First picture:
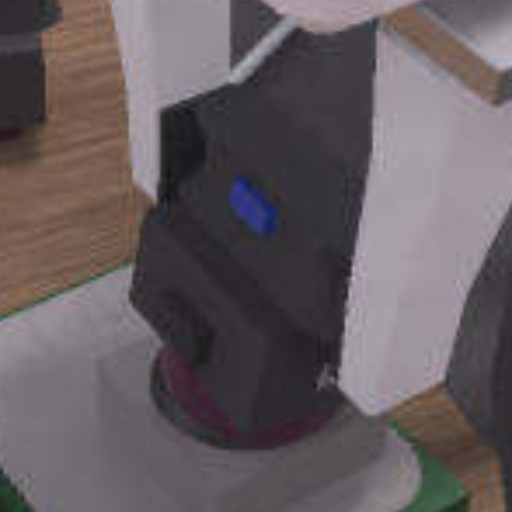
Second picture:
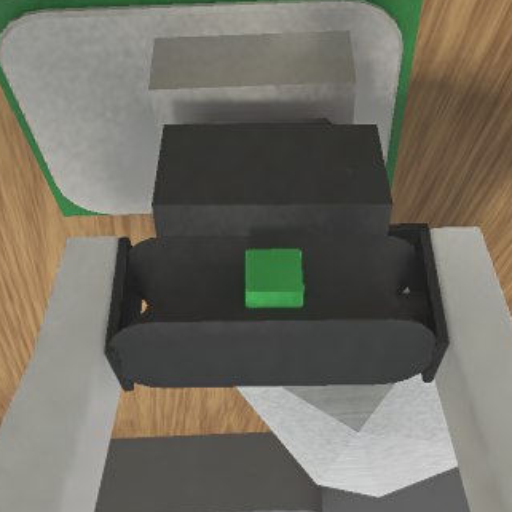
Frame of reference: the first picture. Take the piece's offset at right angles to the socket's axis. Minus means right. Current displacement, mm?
-1 mm

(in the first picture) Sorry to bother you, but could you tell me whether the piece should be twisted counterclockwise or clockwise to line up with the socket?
Counterclockwise

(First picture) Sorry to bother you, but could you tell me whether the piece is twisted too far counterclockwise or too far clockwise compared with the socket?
Clockwise

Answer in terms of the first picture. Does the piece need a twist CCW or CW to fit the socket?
It needs a 3° twist CCW.

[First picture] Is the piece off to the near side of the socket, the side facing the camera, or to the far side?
near

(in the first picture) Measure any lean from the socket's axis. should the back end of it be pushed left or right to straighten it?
left

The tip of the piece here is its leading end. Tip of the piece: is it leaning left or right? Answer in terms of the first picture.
Left.

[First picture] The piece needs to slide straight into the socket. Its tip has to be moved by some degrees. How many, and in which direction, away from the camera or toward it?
6 degrees, away from the camera.
